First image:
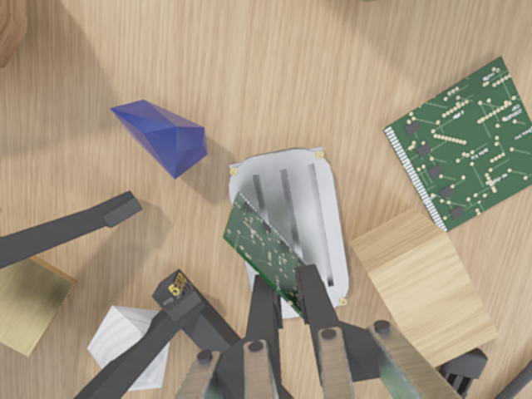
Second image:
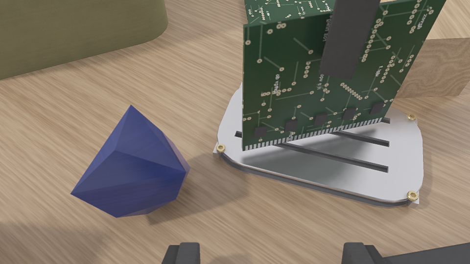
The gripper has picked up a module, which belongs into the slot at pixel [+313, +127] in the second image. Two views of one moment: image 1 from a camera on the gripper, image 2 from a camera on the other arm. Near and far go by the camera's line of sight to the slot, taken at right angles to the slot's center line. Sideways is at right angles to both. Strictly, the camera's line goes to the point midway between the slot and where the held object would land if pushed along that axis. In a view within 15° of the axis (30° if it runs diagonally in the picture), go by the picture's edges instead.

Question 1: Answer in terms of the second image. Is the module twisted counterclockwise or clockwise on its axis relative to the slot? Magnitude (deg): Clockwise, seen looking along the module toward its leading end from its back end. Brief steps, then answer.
Across its leading end, its midline runs from [245, 149] to [378, 121]
Matched to the slot, that would run from [245, 119] to [387, 152]
So it's rolled about 31° counterclockwise
Answer: Counterclockwise, 31°
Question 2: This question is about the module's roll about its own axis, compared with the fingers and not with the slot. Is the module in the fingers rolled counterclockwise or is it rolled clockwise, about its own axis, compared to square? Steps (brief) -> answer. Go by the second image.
Across its leading end, its midline runs from [245, 149] to [378, 121]
Square in the fingers, that would run from [245, 119] to [387, 152]
So it's rolled about 31° counterclockwise
Answer: Counterclockwise
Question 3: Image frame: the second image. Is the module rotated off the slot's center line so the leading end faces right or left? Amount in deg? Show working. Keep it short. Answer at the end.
Leading end at [313, 135]
30 mm back along its center line: [326, 92]
If it were straight, that would be at [326, 92]
The difference has a component of 0.0 px right
At about 2.47 px/mm, that's 0.0 / 2.47 = 0.0 mm
Its back end leans asin(0.0 / 30) = 0° that way
Answer: 0°
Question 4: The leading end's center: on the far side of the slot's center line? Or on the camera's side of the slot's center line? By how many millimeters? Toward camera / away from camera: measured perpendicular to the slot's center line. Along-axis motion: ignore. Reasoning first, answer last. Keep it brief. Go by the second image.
The second image: leading end at [313, 135], slot at [313, 127]
The first image: leading end at [281, 238], slot at [294, 232]
Let g be the gap along the axis, d the offset away from the second image's camera, and s the offset to the right in the second image
s ≈ 1.0 mm
In the second image it looks -3.7 mm out along the axis: 0.64 g + 0.77 d = -3.7
In the first image it looks -7.8 mm across the axis (right is positive): 1.0 d - 0.09 s = -7.8
Solving: g = 3.5 mm, d = -7.7 mm
Answer: Camera's side, 7.7 mm
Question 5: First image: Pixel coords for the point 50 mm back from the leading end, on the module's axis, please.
[286, 279]
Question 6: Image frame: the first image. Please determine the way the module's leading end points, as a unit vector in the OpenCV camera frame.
[0.00, -0.25, 0.97]
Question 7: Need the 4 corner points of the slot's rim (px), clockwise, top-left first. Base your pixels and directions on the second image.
[244, 109], [389, 141], [389, 147], [242, 114]
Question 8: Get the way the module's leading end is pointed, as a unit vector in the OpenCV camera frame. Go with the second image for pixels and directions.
[0.01, 0.61, 0.80]
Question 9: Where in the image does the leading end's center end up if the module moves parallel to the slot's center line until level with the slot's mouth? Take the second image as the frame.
[312, 139]
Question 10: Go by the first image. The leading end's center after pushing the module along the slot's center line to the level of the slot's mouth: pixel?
[281, 236]
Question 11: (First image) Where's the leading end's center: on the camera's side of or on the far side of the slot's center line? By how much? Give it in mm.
Far side, 0.7 mm
